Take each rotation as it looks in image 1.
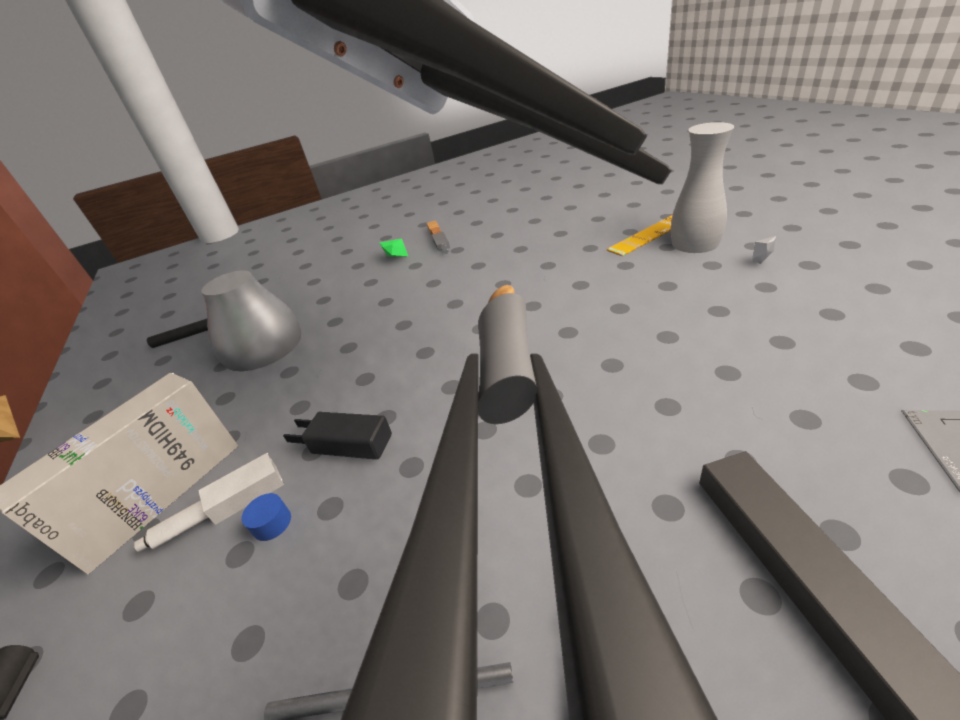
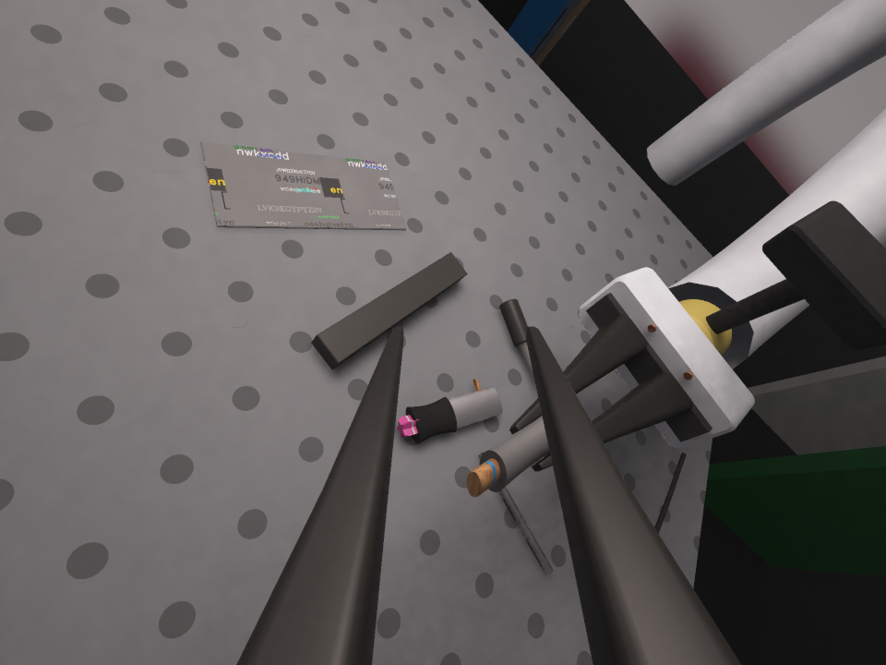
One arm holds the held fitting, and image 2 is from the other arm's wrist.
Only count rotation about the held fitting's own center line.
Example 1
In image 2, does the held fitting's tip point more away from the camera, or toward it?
Toward

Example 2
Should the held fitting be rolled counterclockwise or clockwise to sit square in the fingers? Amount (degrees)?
31.2° counterclockwise
